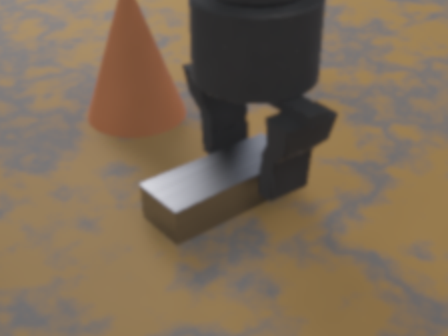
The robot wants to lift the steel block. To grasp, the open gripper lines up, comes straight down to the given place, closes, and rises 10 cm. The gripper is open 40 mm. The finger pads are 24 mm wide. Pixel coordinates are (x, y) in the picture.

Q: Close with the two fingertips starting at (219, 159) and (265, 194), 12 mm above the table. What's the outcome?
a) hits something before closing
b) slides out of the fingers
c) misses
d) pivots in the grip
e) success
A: e
